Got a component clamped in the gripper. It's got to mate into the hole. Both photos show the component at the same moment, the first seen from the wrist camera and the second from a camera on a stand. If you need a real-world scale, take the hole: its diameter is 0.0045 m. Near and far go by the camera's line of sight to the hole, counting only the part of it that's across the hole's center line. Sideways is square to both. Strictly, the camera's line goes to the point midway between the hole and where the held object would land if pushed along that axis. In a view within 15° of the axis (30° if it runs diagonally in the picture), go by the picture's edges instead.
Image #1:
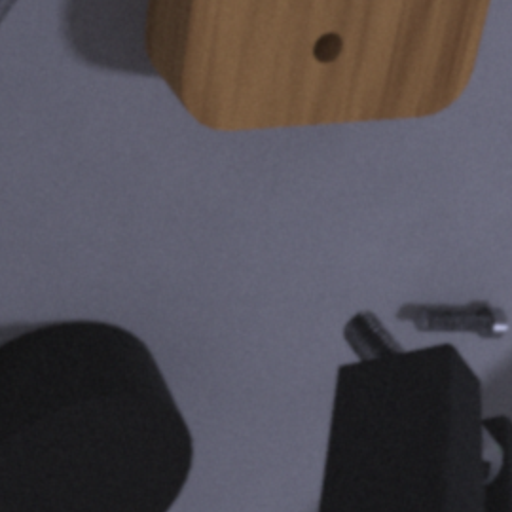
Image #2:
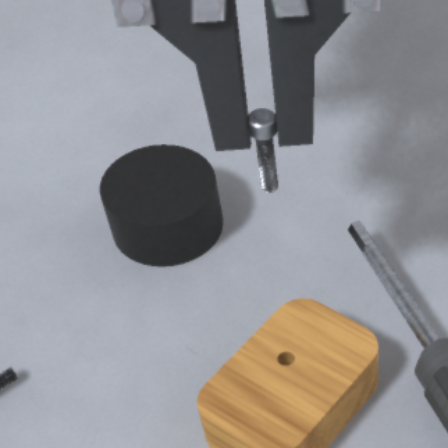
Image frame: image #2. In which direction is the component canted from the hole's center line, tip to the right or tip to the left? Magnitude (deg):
0 degrees
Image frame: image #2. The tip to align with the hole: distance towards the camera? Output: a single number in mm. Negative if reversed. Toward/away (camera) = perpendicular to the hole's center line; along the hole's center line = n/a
+19
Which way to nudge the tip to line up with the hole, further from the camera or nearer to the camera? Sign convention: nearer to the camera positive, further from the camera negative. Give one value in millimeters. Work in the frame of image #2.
+19
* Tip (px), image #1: (359, 325)
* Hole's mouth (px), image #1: (327, 47)
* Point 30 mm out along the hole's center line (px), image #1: (446, 154)
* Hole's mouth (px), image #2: (286, 358)
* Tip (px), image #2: (270, 187)
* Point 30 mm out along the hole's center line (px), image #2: (276, 280)
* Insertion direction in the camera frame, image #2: [-0.02, 0.57, 0.82]
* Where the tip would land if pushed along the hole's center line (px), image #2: (283, 301)
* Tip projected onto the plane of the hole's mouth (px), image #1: (212, 134)
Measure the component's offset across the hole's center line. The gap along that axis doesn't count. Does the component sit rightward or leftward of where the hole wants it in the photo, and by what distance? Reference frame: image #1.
Leftward, 19 mm
